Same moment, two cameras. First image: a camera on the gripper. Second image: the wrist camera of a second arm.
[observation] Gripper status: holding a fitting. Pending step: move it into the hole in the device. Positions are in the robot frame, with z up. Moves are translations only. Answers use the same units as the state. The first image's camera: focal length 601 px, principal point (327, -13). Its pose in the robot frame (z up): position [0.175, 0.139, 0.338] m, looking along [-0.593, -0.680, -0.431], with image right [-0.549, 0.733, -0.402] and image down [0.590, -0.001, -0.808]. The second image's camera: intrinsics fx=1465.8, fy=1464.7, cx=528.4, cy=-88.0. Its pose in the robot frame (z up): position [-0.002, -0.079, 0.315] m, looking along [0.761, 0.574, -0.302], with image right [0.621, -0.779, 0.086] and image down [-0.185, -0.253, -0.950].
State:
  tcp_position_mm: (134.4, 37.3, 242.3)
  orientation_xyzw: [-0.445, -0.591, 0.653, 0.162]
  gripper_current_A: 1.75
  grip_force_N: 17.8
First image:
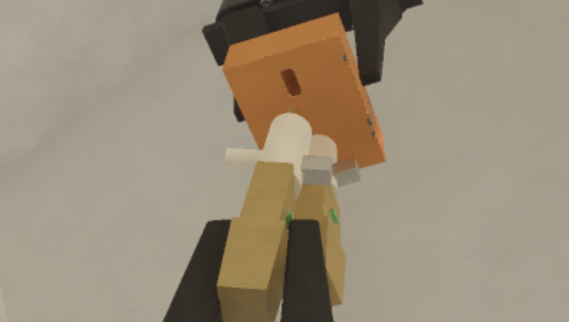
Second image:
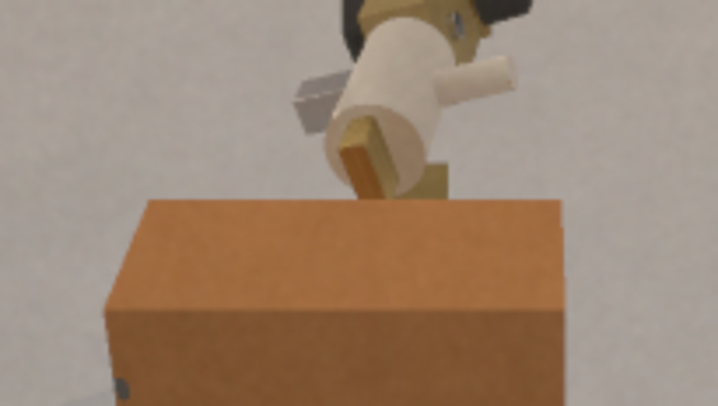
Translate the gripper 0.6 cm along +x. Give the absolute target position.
(140.4, 37.3, 242.3)
